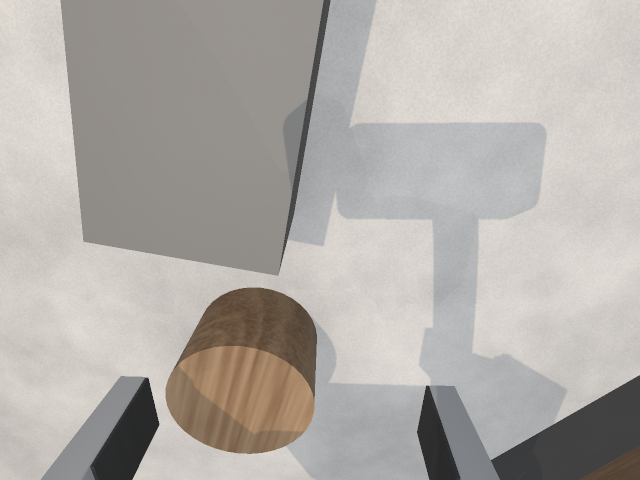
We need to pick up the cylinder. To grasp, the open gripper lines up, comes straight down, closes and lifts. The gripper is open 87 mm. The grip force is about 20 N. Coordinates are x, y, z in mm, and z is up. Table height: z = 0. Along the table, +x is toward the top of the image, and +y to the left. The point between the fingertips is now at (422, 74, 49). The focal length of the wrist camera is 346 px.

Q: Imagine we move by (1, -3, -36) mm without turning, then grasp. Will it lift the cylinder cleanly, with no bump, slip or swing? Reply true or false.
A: false
